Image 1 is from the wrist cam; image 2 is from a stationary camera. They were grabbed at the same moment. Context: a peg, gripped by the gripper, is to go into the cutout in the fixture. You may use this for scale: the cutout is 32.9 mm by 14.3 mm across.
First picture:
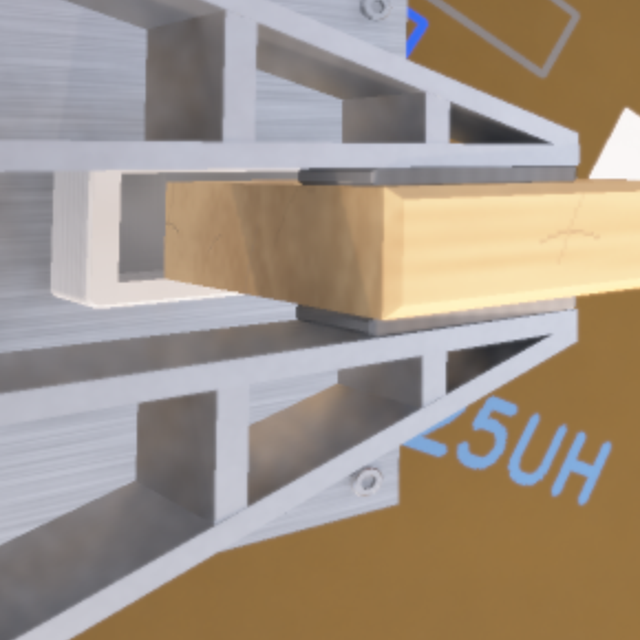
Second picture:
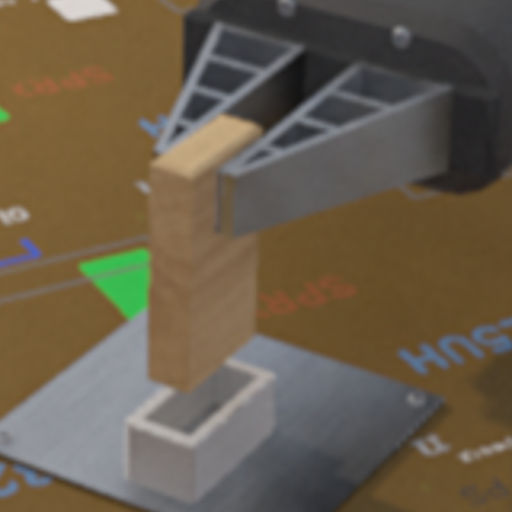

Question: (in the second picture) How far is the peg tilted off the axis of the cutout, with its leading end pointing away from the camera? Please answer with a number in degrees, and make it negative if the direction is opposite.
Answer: 0
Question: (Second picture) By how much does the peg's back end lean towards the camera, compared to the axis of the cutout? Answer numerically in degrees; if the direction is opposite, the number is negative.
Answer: 0
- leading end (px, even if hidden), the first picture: x=299, y=223
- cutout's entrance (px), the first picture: x=265, y=221
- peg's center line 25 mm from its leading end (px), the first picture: x=384, y=229
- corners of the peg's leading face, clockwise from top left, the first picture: x=174, y=191, x=407, y=185, x=406, y=250, x=172, y=267
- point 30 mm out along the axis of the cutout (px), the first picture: x=359, y=229
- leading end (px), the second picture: x=201, y=362
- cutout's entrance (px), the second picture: x=201, y=397
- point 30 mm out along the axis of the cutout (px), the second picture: x=203, y=292
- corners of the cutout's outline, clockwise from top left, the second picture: x=140, y=419, x=212, y=359, x=259, y=375, x=190, y=436
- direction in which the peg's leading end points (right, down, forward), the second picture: [-0.04, 0.91, 0.41]
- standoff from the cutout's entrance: 1.0 cm
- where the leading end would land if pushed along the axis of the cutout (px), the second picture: x=200, y=398
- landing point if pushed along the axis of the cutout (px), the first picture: x=269, y=220
